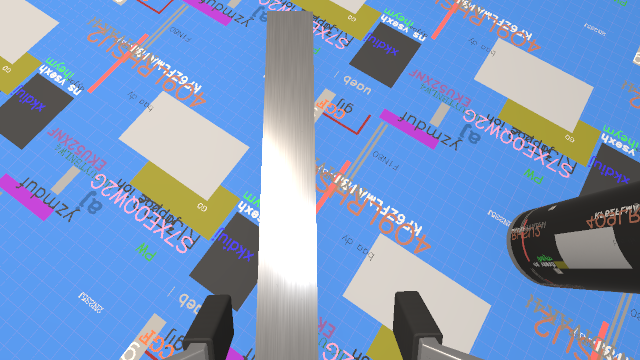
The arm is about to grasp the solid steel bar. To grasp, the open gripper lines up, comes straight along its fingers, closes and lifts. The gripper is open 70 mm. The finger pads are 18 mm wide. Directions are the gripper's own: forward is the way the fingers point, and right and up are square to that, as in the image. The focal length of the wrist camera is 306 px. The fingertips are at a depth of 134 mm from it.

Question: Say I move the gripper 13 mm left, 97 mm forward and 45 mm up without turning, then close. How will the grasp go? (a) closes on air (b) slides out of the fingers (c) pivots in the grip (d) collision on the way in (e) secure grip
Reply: e
